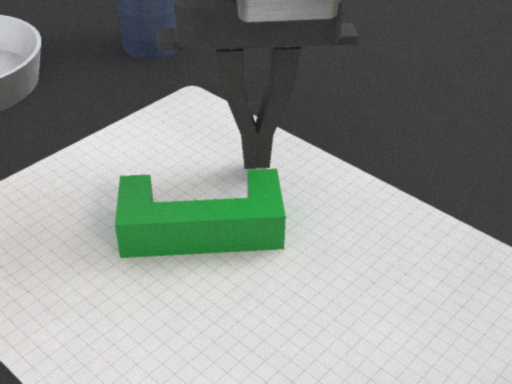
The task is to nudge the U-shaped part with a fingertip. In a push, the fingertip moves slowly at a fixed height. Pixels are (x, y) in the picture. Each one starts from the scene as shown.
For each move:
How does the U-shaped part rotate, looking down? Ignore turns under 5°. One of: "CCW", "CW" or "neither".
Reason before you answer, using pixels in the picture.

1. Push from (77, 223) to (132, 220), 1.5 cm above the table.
Center of mass: (201, 217)
The line of the push goes through the center of mass.
That leaves almost no lever to turn it.
Answer: neither

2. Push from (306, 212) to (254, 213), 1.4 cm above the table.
Center of mass: (201, 217)
Looking along the push, its line passes 0.4 cm right of the center of mass.
That leaves almost no lever to turn it.
Answer: neither

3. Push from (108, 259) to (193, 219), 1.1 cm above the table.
Center of mass: (201, 217)
Looking along the push, its line passes 0.5 cm left of the center of mass.
Pushing on the left turns it clockwise.
Answer: CW

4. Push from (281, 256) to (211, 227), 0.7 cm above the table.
Center of mass: (201, 217)
Looking along the push, its line passes 0.2 cm right of the center of mass.
The fingertip meets that side 54° from head-on, so it slides along it, and the force ends up right of the center of mass.
That turns it counterclockwise.
Answer: CCW

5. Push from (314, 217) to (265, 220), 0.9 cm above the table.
Center of mass: (201, 217)
The line of the push goes through the center of mass.
That leaves almost no lever to turn it.
Answer: neither
